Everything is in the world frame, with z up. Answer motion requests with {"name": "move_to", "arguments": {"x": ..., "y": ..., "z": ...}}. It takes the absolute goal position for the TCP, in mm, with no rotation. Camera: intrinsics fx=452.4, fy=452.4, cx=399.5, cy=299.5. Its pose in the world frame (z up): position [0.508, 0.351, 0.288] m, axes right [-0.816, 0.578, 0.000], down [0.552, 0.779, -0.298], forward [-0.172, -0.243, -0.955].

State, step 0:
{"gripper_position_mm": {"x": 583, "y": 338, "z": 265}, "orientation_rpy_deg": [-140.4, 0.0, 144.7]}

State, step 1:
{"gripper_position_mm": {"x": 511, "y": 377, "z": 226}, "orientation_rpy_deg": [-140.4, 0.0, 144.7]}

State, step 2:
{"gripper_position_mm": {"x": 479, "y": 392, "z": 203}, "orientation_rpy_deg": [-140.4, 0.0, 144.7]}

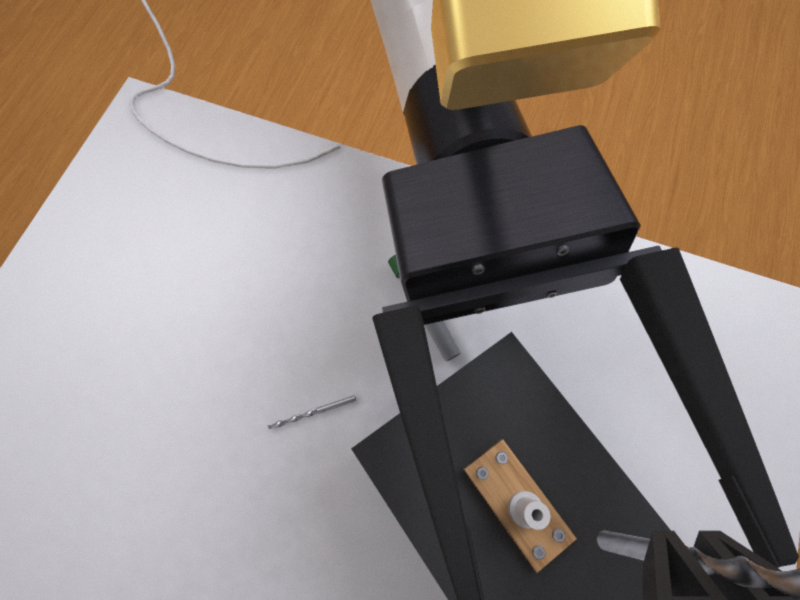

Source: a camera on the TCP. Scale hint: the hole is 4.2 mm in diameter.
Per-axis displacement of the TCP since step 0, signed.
{"x": -104, "y": 54, "z": -62}
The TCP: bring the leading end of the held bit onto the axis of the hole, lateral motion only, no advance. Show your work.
Now at {"x": 479, "y": 392, "z": 203}
Move by {"x": -3, "y": 9, "z": 0}
x: 479 - 3 = 476
y: 392 + 9 = 401
z: 203 + 0 = 203
Answer: {"name": "move_to", "arguments": {"x": 476, "y": 401, "z": 203}}
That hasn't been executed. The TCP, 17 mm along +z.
{"name": "move_to", "arguments": {"x": 479, "y": 392, "z": 220}}
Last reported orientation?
[-140.4, 0.0, 144.7]
